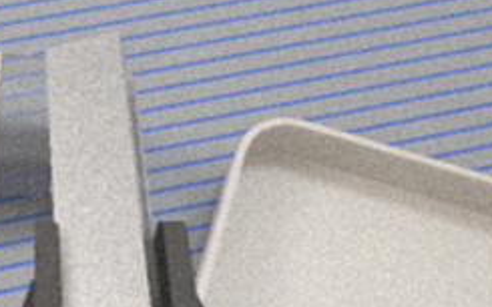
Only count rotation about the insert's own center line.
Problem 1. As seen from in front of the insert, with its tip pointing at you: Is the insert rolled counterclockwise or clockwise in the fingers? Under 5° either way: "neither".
Clockwise
